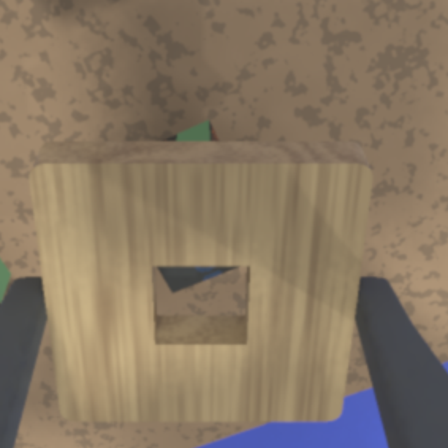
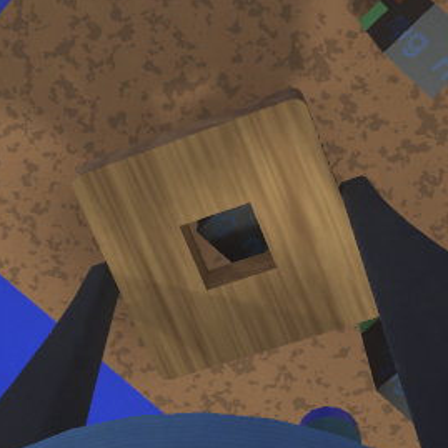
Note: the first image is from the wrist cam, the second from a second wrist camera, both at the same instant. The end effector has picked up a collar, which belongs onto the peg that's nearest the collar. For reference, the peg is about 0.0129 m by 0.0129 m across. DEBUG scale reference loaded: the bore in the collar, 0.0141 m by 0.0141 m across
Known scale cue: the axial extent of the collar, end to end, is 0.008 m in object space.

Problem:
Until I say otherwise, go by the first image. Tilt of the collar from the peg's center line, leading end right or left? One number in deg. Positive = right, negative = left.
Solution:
0
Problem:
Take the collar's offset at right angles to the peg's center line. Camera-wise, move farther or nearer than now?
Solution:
Nearer
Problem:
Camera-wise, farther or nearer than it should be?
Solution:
Farther
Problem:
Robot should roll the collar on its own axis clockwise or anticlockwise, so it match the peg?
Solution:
anticlockwise
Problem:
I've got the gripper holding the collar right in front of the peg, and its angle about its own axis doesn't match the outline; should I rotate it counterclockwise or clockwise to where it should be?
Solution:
Rotate it 25° counterclockwise.
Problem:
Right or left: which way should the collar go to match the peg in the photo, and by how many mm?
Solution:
Left, 1.6 mm
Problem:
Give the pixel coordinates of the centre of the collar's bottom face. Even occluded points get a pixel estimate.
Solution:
(201, 278)
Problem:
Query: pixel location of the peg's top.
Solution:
(190, 248)
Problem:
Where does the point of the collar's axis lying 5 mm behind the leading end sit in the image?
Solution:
(201, 296)
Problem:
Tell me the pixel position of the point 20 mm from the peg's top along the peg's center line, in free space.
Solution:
(189, 323)
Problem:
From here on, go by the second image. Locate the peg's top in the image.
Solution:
(241, 231)
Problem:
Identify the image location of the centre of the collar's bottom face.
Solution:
(228, 229)
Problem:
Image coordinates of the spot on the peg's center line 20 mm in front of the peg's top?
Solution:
(242, 282)
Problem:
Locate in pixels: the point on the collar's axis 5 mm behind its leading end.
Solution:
(228, 240)
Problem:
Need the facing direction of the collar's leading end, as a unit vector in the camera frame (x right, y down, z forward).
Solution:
[0.09, -0.24, 0.97]
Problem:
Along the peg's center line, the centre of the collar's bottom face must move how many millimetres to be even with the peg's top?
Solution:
3.9 mm
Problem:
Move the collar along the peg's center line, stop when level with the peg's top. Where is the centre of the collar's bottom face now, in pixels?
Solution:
(228, 220)
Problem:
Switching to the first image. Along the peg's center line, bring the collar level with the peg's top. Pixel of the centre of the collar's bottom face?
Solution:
(201, 265)
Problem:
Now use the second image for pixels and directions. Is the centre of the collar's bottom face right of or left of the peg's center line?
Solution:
left
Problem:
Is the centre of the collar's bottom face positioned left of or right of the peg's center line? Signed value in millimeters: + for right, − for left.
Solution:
-2.6
